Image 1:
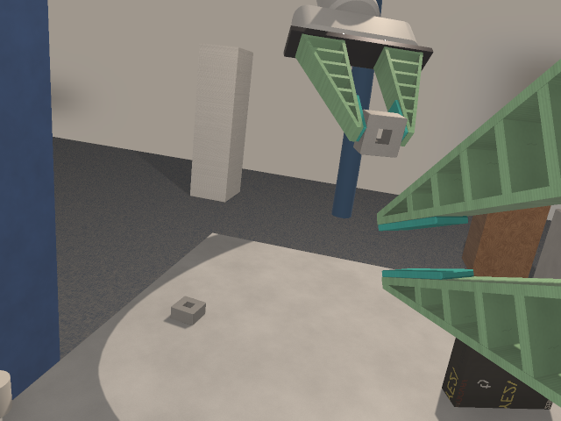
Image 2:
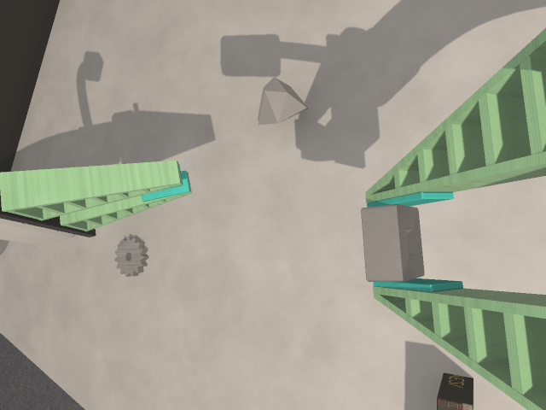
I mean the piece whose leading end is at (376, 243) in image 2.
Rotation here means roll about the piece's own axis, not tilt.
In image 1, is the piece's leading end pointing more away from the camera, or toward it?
toward
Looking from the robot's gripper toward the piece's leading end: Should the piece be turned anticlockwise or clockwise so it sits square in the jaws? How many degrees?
0 deg
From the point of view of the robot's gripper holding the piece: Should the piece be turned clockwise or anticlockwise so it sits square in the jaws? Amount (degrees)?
0 deg
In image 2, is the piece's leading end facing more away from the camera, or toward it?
away
